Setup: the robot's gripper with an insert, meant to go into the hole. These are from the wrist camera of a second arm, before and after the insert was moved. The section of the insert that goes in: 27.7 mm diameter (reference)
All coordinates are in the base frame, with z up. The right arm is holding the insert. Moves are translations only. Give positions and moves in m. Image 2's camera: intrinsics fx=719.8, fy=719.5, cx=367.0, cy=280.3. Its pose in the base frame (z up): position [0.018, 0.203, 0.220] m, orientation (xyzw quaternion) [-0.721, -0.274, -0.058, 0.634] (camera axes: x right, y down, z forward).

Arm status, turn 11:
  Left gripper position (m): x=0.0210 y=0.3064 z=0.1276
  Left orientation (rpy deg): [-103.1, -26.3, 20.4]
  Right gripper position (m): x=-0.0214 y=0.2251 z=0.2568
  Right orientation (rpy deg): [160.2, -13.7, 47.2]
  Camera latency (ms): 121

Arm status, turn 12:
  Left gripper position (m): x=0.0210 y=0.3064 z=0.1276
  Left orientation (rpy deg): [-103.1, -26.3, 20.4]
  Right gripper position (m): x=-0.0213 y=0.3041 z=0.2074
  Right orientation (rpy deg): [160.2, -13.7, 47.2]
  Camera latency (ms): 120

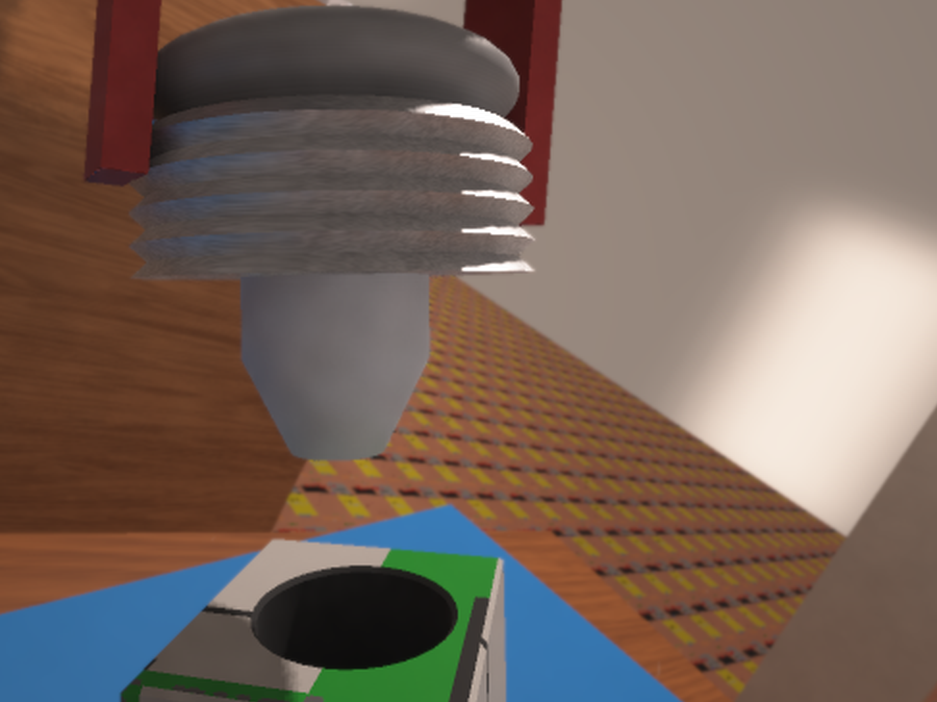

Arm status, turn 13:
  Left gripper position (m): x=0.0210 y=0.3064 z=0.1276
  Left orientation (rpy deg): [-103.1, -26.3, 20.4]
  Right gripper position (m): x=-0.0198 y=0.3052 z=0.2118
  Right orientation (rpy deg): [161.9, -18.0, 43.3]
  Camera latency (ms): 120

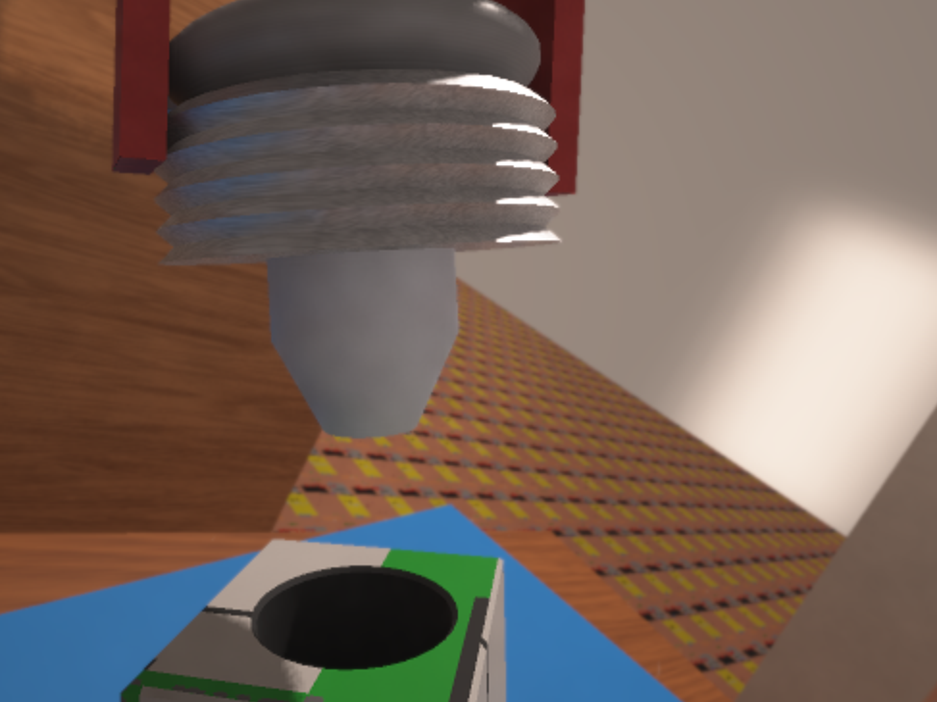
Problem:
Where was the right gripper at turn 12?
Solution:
x=-0.0213 y=0.3041 z=0.2074
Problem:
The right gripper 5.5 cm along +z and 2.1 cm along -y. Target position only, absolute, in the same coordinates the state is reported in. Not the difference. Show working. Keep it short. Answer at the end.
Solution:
Now at x=-0.0198 y=0.3052 z=0.2118
Move by x=0.0000 y=-0.0210 z=0.0550
x: -0.0198 + 0.0000 = -0.0198
y: 0.3052 - 0.0210 = 0.2842
z: 0.2118 + 0.0550 = 0.2668
=> x=-0.0198 y=0.2842 z=0.2668
